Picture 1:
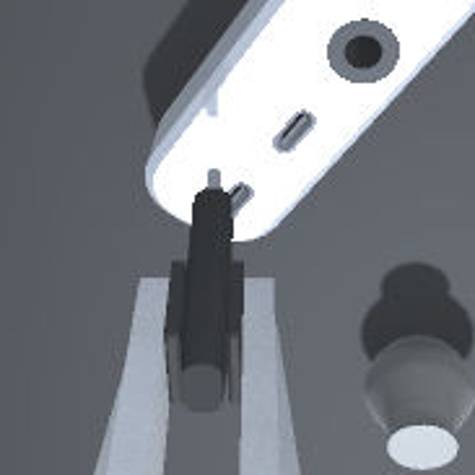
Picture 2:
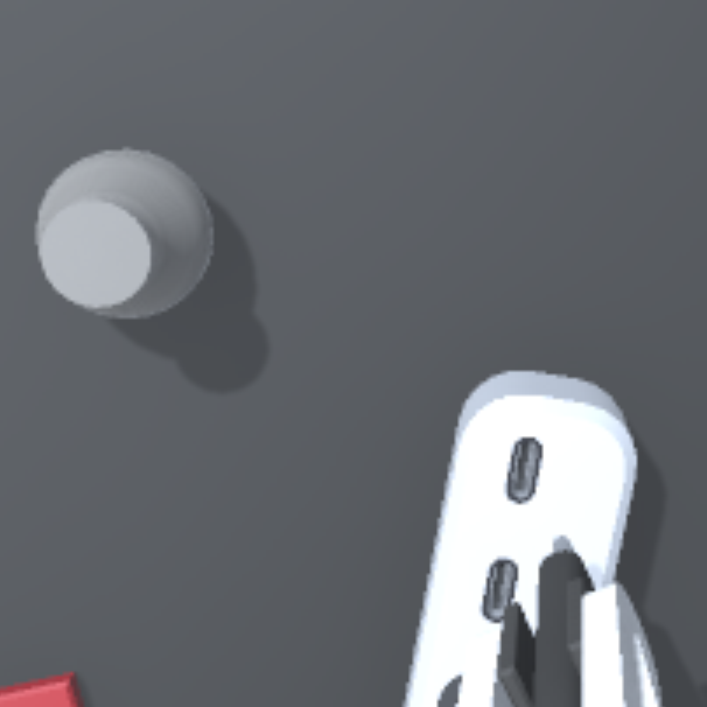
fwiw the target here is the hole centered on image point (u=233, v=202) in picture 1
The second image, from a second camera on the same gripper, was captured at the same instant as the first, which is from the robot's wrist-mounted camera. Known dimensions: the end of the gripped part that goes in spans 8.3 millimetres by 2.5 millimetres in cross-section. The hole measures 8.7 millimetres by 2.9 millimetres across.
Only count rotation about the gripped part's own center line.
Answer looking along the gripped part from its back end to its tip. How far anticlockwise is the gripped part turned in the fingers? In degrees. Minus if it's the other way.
0
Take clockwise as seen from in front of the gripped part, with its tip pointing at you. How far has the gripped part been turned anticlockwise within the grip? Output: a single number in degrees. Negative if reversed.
0
